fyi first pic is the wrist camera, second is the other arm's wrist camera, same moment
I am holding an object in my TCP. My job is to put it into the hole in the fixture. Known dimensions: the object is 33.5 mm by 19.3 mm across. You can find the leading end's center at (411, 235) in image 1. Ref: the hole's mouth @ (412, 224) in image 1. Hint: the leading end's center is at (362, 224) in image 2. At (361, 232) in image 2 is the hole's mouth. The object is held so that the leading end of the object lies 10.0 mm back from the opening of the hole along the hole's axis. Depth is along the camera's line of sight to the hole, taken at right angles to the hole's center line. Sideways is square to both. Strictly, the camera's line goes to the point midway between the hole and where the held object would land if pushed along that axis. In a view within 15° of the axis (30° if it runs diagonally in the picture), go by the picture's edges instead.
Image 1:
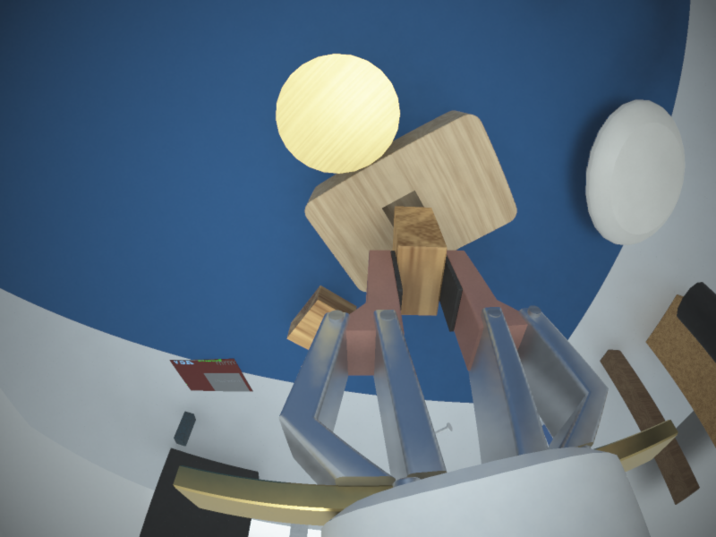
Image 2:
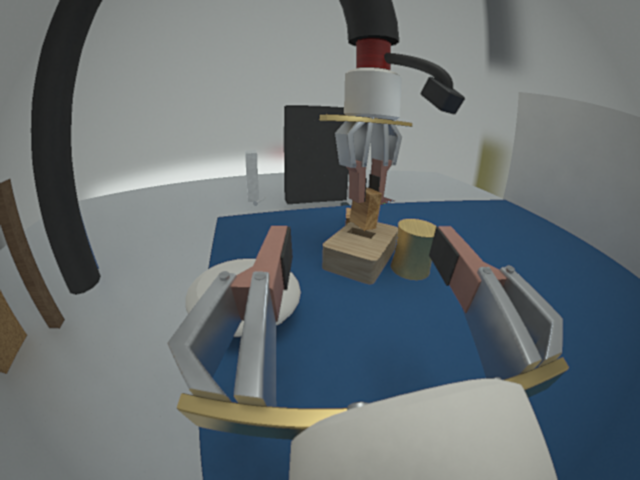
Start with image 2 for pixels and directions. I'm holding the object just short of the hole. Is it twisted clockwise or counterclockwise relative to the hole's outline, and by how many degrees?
Clockwise, 31 degrees.
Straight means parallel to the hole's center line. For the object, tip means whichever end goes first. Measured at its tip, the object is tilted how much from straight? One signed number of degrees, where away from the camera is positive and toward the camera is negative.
-2°
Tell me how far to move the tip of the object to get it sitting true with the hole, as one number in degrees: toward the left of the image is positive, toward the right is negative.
-3°
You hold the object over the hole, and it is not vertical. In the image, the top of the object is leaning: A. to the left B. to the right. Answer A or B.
B
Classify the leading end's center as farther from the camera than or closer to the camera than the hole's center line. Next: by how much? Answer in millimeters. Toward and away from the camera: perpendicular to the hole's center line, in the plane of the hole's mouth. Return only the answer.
3.2 mm farther
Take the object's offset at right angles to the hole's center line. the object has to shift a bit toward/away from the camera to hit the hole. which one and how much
toward, 3.2 mm
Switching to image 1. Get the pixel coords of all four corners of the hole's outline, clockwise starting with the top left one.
(381, 208), (414, 190), (441, 240), (410, 256)
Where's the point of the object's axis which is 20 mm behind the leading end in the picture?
(414, 252)
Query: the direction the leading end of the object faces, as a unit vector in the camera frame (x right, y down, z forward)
[0.07, -0.50, 0.86]
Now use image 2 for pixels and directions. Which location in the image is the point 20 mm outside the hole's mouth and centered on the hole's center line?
(362, 218)
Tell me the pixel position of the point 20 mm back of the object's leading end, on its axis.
(364, 210)
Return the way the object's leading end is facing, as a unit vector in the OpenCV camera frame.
[-0.08, 0.90, 0.43]
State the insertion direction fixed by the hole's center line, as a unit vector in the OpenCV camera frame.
[-0.03, 0.89, 0.45]
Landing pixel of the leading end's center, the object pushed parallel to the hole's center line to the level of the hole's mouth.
(361, 231)
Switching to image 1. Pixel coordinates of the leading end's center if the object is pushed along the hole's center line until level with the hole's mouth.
(408, 228)
